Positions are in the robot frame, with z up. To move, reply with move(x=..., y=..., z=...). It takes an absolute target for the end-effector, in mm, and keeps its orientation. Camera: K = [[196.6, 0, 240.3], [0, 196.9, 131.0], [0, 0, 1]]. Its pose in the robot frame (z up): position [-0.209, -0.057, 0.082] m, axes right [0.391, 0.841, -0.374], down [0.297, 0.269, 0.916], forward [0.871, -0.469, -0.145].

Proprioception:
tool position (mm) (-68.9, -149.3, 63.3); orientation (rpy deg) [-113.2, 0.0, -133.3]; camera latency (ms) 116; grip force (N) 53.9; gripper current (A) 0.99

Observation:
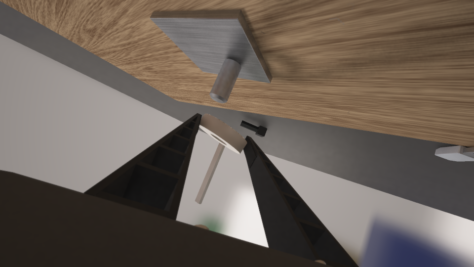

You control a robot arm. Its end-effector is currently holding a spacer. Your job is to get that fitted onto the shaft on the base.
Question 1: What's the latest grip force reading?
53.9 N
